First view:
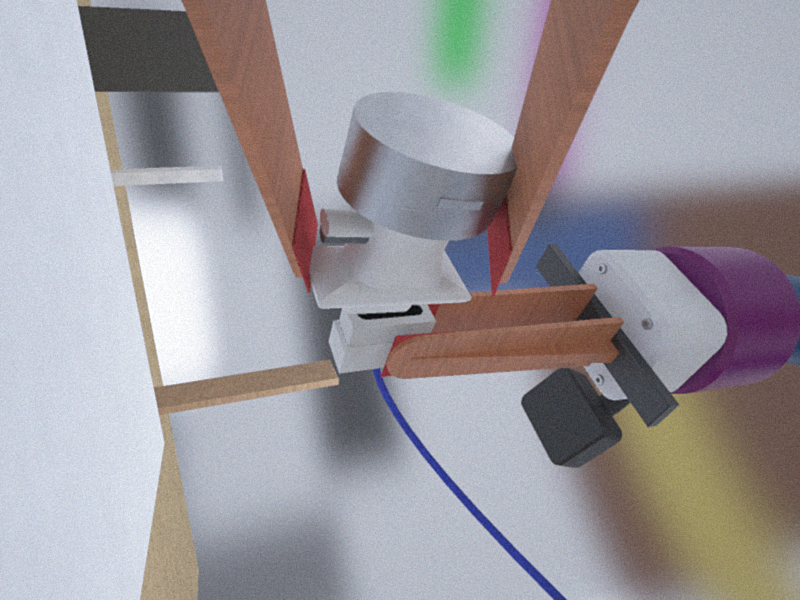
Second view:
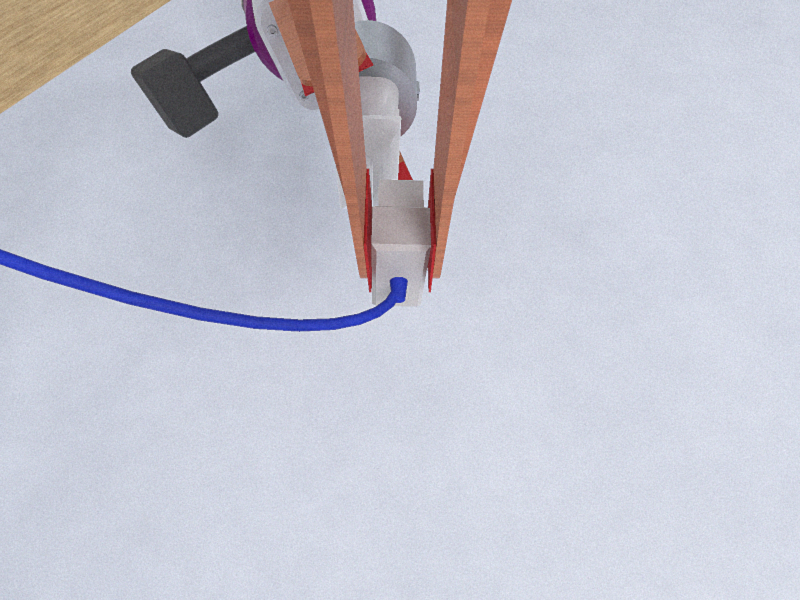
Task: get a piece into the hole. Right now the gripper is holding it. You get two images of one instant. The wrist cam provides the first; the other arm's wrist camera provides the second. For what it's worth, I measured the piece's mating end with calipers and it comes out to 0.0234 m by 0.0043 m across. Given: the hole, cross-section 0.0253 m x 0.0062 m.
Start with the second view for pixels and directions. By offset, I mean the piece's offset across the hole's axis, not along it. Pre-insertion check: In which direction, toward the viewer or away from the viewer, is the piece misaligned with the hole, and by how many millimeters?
Away from the viewer, 12.3 mm
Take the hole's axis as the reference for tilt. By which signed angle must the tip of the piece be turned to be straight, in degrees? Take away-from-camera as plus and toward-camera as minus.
-2.4°
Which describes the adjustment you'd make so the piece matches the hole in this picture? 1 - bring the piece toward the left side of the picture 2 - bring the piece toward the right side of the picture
2
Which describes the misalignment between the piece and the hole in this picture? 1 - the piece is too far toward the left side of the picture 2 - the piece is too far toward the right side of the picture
1
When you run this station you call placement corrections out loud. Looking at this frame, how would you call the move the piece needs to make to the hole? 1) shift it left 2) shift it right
2
